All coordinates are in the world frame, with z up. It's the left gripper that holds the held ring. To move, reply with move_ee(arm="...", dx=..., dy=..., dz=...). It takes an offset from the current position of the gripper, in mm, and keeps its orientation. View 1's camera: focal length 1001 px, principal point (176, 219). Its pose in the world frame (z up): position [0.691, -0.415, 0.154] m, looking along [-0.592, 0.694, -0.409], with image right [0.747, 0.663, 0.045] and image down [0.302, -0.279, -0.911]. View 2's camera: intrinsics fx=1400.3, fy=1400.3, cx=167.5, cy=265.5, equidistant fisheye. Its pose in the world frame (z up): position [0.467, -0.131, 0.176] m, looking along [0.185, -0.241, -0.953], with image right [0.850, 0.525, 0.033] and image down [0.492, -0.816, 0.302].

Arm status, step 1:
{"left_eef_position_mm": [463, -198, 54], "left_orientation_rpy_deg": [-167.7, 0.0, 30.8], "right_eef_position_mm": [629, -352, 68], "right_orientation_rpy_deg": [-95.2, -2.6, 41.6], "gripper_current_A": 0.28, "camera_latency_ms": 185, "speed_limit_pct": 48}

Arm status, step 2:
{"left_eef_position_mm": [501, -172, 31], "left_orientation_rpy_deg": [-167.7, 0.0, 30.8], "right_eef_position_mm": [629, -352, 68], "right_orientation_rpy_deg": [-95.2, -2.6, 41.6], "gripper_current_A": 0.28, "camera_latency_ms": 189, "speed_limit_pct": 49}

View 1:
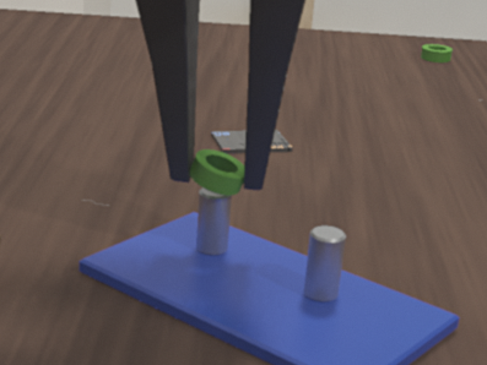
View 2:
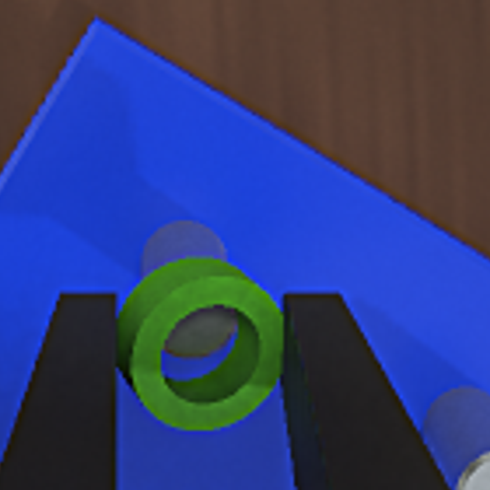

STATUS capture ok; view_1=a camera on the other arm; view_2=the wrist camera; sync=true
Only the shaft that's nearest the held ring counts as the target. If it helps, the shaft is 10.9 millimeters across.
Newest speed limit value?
49%
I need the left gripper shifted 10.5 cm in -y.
move_ee(arm="left", dx=0, dy=-105, dz=0)
